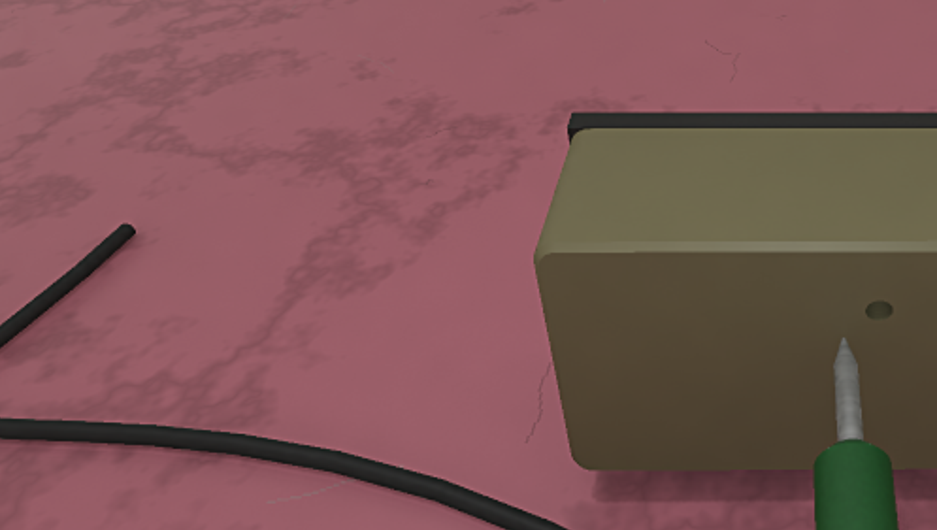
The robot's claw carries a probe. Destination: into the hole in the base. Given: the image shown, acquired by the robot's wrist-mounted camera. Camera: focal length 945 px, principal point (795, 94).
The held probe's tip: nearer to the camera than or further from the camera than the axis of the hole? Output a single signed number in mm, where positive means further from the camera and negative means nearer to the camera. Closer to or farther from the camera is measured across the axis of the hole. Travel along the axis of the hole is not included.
5.0

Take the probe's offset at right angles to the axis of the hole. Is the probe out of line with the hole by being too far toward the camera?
No

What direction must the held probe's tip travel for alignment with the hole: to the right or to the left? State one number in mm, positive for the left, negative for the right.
-5.5

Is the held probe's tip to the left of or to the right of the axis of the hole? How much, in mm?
5.5 mm left

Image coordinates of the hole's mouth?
(879, 310)

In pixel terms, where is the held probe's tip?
(843, 338)

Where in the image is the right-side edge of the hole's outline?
(893, 309)

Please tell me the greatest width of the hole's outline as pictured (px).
28

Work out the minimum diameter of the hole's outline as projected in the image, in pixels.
20

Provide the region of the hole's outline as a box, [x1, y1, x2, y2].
[865, 300, 893, 320]

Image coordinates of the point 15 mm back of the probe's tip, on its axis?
(849, 424)

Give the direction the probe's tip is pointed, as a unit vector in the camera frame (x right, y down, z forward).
[-0.01, -0.54, 0.84]

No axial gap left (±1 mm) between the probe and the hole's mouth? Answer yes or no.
Yes

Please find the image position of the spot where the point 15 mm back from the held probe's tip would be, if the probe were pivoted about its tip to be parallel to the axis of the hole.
(849, 424)

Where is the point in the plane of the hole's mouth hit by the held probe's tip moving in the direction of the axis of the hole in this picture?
(843, 338)
